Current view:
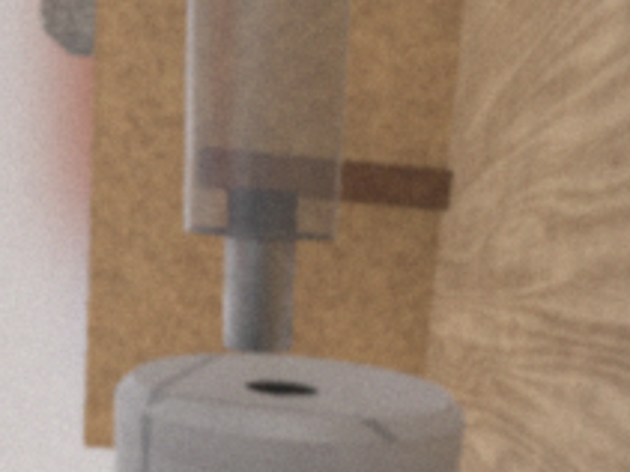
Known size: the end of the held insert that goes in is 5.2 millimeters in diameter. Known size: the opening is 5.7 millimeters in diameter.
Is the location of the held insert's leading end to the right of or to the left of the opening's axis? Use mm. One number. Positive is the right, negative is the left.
-2.1

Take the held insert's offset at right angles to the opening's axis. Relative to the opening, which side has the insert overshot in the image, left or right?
Left

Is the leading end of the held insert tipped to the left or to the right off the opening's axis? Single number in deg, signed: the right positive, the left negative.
1

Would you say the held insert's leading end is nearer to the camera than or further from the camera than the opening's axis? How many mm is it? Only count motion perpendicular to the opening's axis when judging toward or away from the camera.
nearer, 7.7 mm

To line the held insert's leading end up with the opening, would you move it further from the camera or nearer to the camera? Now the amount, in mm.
further, 7.7 mm
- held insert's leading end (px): x=257, y=348
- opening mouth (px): x=282, y=388
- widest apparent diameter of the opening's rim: 68 px
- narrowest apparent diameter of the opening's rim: 13 px
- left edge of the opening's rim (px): x=247, y=385
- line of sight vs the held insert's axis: 82°
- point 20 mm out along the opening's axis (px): x=299, y=125
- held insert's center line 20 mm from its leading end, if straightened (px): x=274, y=56
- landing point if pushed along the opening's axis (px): x=254, y=405
